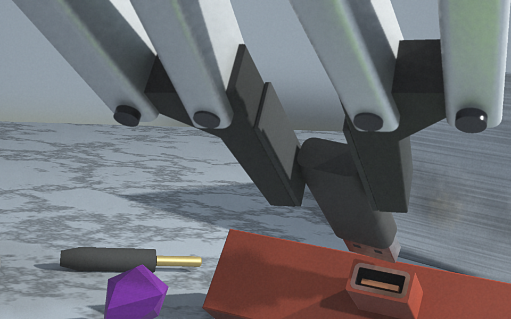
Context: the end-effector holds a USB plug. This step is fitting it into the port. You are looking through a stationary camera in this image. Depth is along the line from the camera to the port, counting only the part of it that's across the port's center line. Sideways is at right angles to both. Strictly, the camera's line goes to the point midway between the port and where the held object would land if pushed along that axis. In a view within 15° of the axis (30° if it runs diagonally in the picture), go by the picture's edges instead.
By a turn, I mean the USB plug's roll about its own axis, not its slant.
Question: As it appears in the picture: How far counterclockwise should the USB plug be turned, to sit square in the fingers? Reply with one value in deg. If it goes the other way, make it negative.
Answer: 11

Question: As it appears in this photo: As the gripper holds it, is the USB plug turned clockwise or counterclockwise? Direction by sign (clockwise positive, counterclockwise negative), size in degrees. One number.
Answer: 11

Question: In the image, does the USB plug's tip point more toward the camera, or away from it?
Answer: away
